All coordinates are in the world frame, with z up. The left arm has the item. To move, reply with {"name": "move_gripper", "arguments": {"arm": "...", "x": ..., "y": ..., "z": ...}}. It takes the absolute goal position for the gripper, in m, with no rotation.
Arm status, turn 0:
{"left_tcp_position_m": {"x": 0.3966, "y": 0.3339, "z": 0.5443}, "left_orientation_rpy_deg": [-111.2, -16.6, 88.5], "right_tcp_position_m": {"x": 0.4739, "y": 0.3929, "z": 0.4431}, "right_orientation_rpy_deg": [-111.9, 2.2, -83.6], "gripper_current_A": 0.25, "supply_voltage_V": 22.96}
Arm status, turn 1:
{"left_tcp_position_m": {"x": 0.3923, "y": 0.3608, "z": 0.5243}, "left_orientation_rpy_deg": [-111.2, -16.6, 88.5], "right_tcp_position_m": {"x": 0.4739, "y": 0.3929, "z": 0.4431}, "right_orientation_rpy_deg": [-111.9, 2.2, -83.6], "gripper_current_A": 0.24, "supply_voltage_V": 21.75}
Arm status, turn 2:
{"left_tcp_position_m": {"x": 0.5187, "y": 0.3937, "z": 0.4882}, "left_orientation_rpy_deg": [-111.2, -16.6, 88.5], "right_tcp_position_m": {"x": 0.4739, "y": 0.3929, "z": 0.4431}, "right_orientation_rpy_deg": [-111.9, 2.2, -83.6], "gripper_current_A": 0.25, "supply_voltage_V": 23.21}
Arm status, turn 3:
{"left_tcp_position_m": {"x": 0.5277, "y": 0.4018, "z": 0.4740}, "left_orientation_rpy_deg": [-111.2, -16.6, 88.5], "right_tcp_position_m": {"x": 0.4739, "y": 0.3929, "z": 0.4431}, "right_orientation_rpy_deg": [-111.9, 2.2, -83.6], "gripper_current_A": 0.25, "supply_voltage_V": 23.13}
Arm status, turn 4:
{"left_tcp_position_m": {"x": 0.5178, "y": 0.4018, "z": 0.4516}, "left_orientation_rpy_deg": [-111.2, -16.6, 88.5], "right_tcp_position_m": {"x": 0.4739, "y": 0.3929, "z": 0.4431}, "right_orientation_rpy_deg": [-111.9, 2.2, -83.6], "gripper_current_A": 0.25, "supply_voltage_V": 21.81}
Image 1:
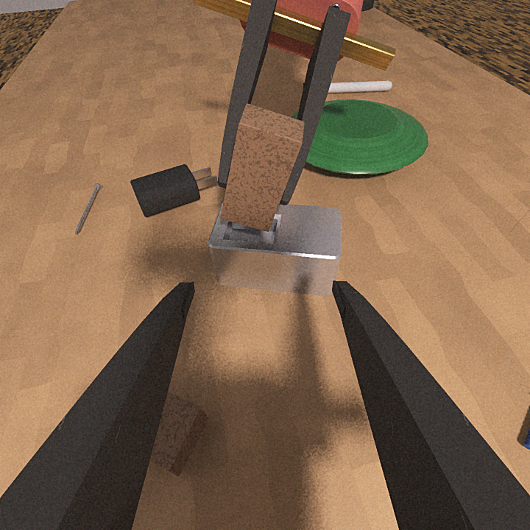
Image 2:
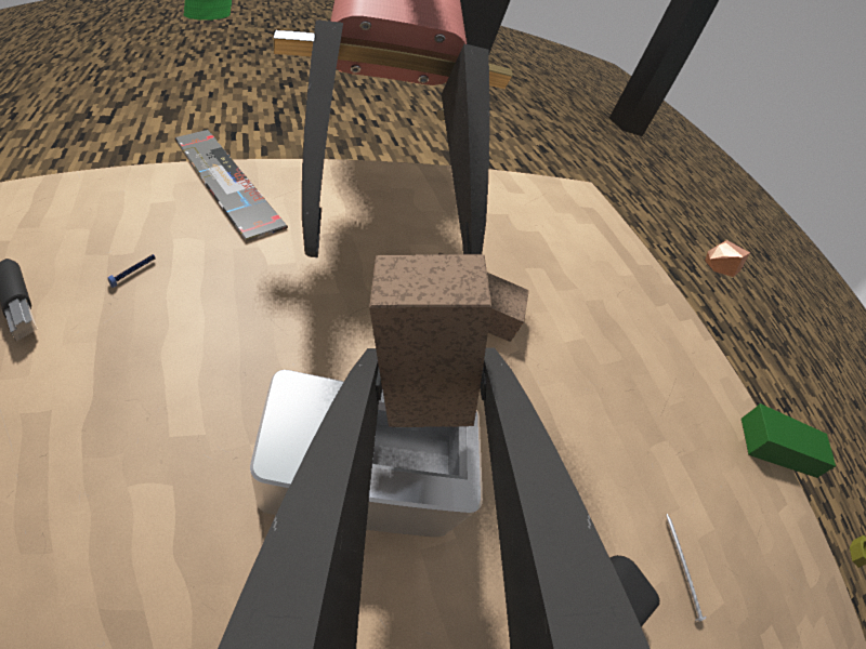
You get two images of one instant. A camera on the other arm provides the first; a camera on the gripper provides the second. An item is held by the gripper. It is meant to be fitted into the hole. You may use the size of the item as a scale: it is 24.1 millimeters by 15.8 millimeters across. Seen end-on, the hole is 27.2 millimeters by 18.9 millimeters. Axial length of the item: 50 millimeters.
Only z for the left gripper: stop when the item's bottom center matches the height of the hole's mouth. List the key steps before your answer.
Now at {"x": 0.5178, "y": 0.4018, "z": 0.4516}
Move by {"x": 0.0000, "y": 0.0000, "z": -0.0132}
x: 0.5178 + 0.0000 = 0.5178
y: 0.4018 + 0.0000 = 0.4018
z: 0.4516 - 0.0132 = 0.4384
Answer: {"name": "move_gripper", "arguments": {"arm": "left", "x": 0.5178, "y": 0.4018, "z": 0.4384}}

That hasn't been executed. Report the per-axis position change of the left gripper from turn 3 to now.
{"x": -0.0099, "y": 0.0000, "z": -0.0224}
